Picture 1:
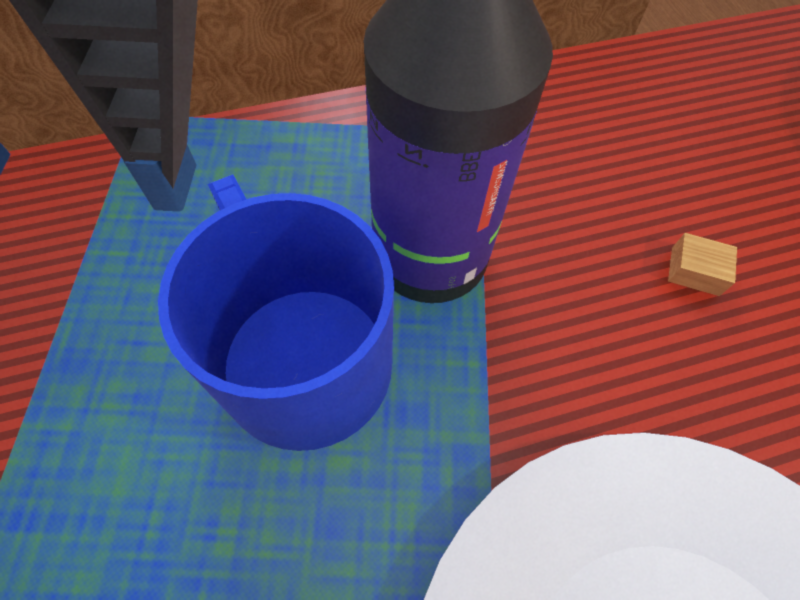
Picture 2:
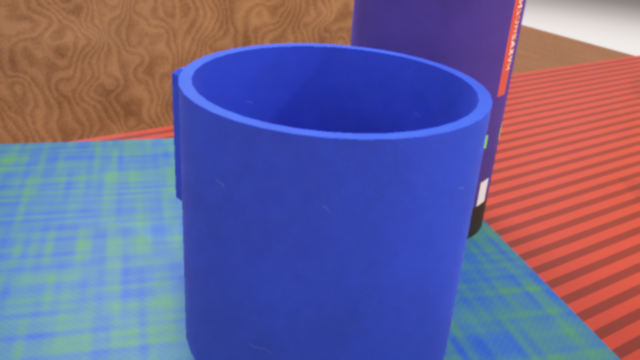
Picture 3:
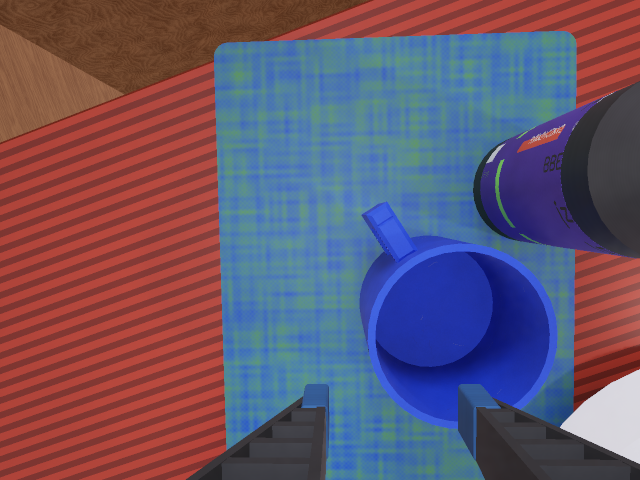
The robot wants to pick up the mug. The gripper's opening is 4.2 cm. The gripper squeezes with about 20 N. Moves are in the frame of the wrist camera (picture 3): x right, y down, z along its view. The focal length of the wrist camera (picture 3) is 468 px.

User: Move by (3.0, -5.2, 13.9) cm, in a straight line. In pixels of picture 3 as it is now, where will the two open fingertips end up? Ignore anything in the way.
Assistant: (372, 246) and (439, 245)

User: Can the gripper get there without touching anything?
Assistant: No

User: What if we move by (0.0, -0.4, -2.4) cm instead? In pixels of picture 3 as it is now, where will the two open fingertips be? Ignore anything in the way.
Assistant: (330, 426) and (483, 426)

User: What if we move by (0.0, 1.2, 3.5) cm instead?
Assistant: (327, 407) and (432, 408)

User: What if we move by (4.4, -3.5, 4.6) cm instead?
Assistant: (430, 288) and (529, 287)

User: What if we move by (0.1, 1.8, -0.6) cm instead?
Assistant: (334, 470) and (468, 471)

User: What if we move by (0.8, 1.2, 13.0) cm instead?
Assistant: (338, 350) and (408, 350)

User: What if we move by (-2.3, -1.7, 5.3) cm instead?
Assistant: (274, 326) and (369, 326)

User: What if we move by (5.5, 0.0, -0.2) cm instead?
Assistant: (498, 409) and (630, 410)

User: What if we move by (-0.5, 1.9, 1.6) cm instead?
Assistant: (314, 445) and (430, 445)
